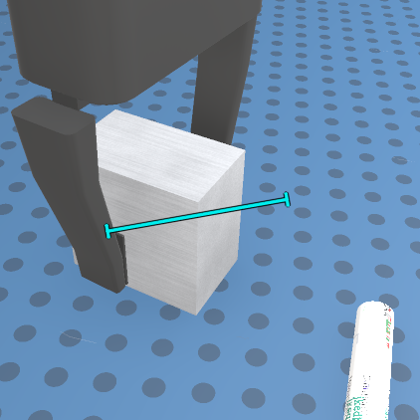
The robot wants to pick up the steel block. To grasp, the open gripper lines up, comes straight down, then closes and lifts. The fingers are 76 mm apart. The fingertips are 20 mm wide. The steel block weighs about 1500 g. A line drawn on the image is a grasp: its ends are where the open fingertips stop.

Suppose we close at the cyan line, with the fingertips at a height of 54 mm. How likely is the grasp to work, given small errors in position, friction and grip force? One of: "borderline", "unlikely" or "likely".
unlikely
